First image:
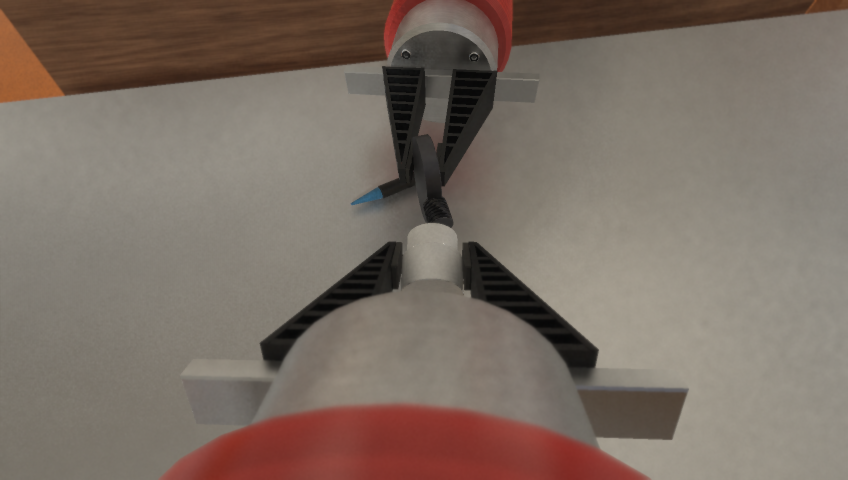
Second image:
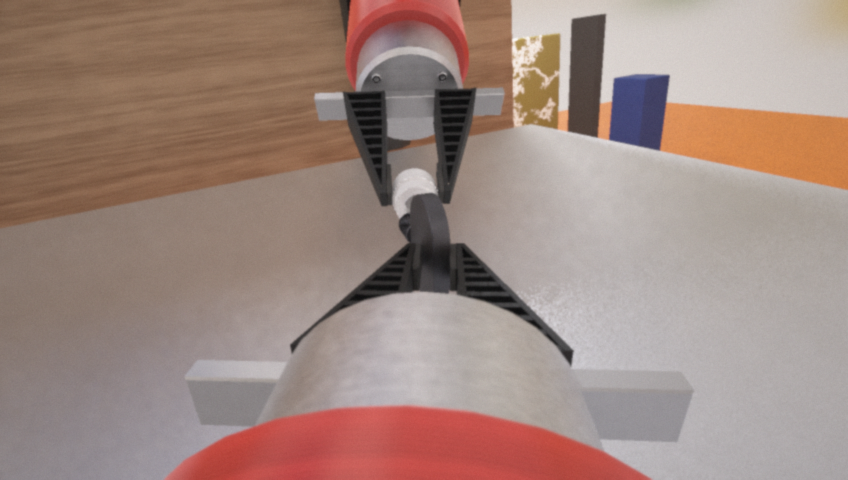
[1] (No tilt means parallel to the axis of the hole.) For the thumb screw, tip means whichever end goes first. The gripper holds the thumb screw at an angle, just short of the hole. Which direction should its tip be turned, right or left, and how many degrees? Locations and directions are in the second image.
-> Right, 14 degrees
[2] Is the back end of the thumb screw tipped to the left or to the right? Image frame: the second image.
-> right
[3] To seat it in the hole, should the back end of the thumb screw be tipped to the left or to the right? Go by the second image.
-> left
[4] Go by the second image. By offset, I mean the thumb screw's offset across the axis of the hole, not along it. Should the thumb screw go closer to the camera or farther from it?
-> Closer
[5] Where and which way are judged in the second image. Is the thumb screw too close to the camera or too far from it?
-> Too far
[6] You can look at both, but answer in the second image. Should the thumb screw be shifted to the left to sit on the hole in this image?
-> No
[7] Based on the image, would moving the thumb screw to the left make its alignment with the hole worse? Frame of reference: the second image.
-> Yes
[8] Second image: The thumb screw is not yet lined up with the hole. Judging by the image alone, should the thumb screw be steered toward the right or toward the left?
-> Toward the right
